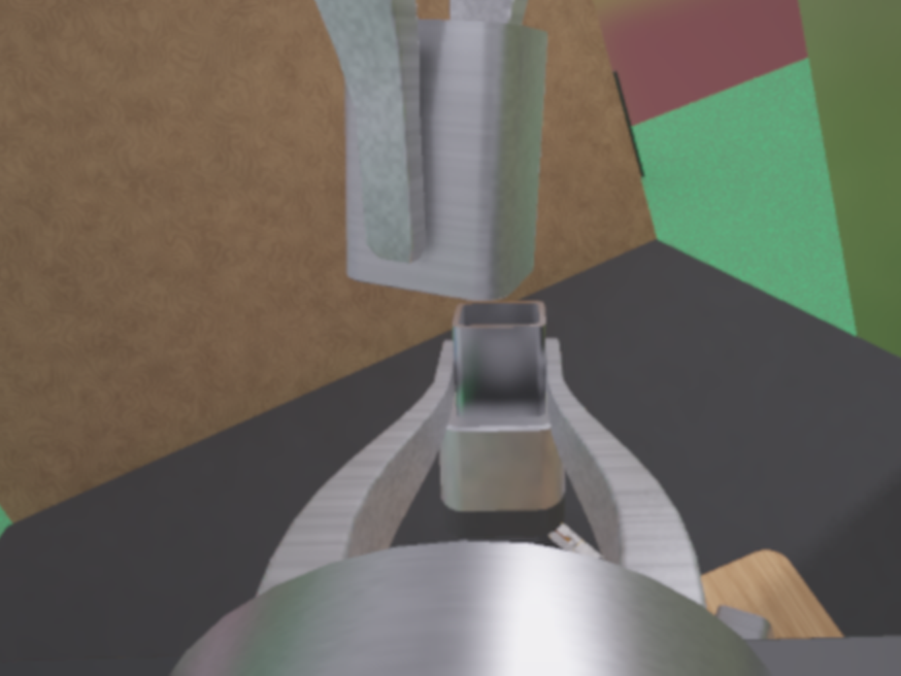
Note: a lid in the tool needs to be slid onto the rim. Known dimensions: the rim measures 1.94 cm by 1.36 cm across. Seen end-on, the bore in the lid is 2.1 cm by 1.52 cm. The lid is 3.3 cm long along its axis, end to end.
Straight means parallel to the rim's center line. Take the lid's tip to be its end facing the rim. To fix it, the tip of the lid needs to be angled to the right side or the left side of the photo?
It needs to be angled to the right side.
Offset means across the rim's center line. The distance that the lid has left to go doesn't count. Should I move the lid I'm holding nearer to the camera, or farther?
I should move it farther.
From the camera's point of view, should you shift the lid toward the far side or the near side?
The far side
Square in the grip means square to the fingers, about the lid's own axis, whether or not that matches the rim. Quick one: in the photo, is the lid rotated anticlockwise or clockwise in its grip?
It's rotated anticlockwise in its grip.
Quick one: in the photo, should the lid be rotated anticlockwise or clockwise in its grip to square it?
It should be rotated clockwise in its grip.
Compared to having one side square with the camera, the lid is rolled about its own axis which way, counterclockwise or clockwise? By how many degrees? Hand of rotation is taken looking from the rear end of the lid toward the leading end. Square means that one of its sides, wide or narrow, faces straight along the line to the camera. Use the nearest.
Clockwise, 24°
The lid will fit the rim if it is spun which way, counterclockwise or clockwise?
counterclockwise
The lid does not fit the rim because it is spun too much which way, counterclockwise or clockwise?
clockwise
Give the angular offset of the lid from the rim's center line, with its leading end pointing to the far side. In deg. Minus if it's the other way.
0
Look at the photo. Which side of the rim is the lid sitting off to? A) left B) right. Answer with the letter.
A
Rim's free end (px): [499, 313]
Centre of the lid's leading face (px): [443, 271]
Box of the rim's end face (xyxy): [451, 301, 545, 327]
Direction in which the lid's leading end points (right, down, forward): [-0.06, 0.97, 0.22]
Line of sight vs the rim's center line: 67°
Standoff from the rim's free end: 24.2 mm
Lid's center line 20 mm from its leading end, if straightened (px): [436, 129]
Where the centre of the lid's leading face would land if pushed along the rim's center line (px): [450, 423]
